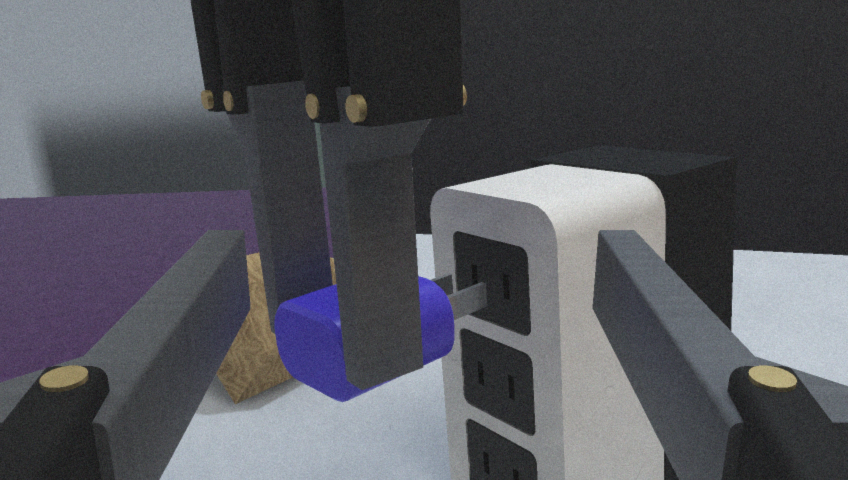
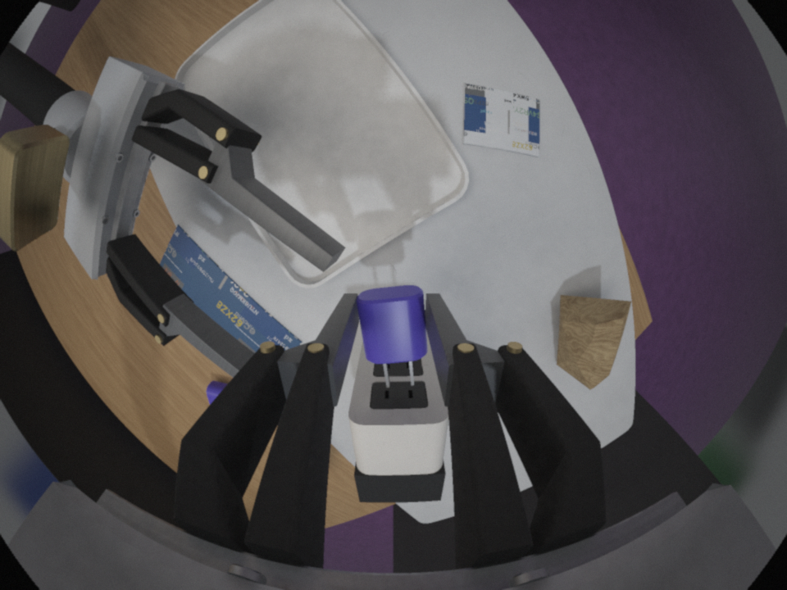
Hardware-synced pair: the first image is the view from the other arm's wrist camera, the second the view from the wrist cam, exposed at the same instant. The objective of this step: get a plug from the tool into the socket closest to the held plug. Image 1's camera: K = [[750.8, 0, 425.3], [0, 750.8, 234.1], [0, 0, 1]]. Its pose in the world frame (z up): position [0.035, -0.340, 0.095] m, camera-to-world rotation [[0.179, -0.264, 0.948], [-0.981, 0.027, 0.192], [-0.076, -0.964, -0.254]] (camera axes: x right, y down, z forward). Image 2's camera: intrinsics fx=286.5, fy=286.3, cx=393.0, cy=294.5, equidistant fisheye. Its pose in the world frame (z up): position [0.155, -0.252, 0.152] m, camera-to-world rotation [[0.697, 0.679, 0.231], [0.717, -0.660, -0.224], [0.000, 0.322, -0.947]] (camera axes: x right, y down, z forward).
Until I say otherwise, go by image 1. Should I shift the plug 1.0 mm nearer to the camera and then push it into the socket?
Not yet. Swing the plug's tail end 3° toward the top of the picture and 4° further from the camera, pivoting on its tip. Then make that move, and push it straight in.
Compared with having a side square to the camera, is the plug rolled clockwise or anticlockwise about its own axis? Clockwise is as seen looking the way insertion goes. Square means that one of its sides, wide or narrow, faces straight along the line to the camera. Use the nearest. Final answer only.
Clockwise
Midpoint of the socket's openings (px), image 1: x=490, y=281
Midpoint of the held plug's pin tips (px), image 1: x=468, y=288
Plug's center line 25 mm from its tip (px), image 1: x=395, y=317
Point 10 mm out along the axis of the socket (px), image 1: x=461, y=291
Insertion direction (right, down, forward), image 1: [0.80, -0.21, 0.56]
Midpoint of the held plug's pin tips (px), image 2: x=400, y=383
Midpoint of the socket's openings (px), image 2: x=398, y=394
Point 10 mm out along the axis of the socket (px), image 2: x=398, y=379
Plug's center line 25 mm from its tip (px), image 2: x=395, y=342
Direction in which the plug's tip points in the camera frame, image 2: [0.11, 0.94, 0.31]
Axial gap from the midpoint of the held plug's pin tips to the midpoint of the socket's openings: 6.9 mm
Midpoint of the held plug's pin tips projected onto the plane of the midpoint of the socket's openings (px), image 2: x=400, y=393
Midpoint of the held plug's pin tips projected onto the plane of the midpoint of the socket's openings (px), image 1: x=487, y=282
